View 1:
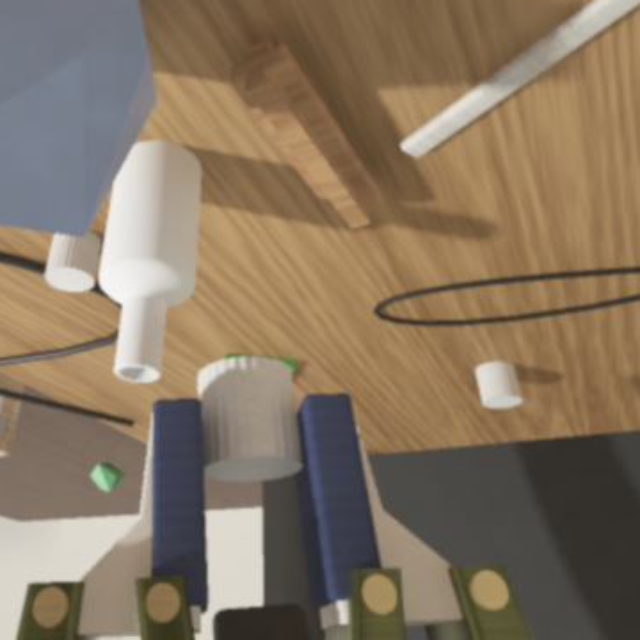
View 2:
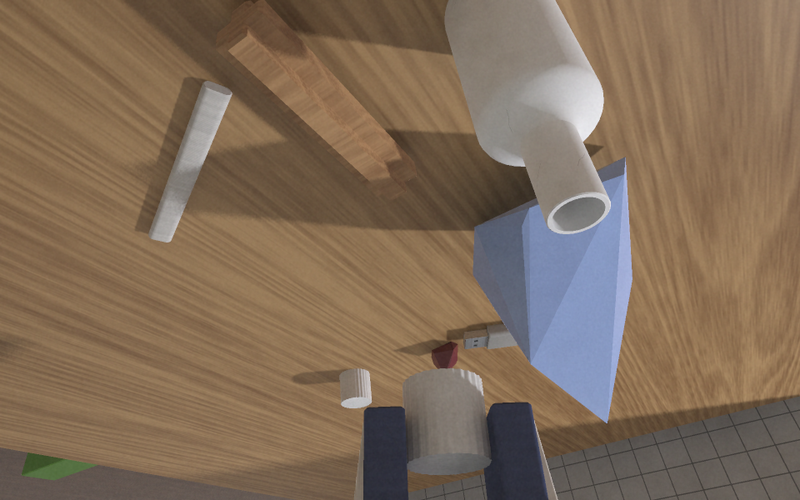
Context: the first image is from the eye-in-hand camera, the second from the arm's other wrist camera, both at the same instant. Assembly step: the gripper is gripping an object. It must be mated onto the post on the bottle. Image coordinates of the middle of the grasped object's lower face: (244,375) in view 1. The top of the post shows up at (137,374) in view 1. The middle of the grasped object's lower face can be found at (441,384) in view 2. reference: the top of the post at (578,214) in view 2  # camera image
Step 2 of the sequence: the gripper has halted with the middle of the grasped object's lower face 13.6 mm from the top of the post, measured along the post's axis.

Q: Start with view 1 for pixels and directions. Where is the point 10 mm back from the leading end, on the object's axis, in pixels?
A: (249,429)

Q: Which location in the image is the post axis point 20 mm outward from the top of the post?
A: (128,458)

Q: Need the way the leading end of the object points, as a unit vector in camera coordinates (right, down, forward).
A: [-0.03, -0.81, 0.59]

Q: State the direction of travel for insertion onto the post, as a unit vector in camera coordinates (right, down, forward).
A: [0.05, -0.81, 0.58]

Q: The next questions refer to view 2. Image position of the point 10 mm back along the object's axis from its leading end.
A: (445,430)

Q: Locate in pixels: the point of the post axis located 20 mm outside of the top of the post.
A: (618,313)

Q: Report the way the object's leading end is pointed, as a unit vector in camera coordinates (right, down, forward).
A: [-0.03, -0.81, 0.59]

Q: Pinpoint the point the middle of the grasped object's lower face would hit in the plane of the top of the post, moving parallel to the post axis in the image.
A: (432,328)

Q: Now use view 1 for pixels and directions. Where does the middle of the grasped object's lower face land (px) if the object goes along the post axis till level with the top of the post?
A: (244,308)

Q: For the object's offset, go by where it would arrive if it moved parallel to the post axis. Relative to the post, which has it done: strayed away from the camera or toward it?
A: toward

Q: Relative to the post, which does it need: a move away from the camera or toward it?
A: away

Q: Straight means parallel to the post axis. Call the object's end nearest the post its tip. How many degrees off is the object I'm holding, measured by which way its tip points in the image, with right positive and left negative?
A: -5°

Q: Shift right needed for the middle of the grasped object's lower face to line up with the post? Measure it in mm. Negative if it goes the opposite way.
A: -22.6

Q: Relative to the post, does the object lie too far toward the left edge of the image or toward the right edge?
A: It lies too far toward the right edge.
